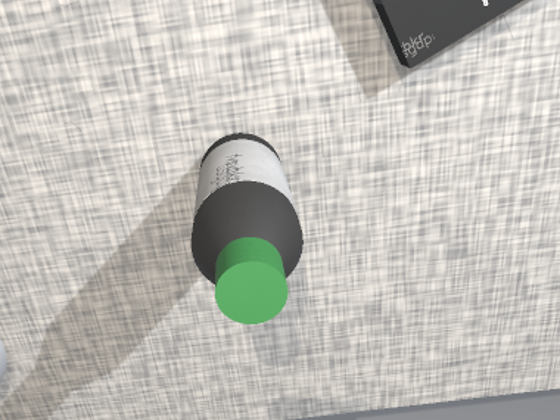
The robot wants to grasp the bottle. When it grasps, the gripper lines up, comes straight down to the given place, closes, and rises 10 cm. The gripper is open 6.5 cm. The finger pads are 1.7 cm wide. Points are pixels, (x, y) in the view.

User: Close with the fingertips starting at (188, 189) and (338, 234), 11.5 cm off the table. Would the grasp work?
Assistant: No
